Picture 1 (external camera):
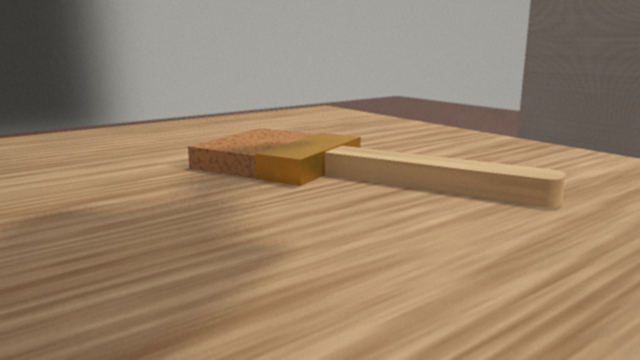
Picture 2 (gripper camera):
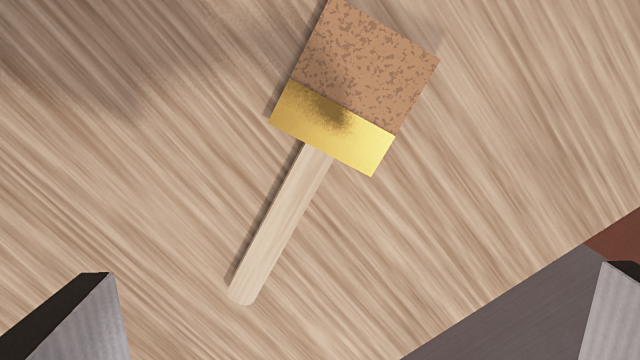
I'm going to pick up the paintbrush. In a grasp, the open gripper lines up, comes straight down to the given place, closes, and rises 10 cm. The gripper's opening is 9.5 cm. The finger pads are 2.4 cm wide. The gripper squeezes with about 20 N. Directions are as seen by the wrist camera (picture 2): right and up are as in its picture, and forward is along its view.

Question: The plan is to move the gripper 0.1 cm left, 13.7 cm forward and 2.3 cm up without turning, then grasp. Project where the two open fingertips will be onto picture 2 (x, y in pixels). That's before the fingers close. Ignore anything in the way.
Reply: (251, 189) and (414, 186)

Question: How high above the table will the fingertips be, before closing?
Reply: 0.7 cm

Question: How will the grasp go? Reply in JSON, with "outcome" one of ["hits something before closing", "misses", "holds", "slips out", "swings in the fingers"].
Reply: {"outcome": "holds"}

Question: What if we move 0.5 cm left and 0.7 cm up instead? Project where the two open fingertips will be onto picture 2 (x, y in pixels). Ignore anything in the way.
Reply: (100, 287) and (566, 276)

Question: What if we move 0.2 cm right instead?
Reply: (133, 324) and (598, 312)

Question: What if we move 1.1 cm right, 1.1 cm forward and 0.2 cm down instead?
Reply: (197, 312) and (598, 302)

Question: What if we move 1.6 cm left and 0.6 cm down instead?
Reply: (42, 356) and (509, 342)

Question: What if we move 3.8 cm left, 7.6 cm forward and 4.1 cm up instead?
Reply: (130, 151) and (362, 148)

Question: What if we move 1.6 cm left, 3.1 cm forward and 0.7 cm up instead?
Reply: (126, 258) and (456, 251)
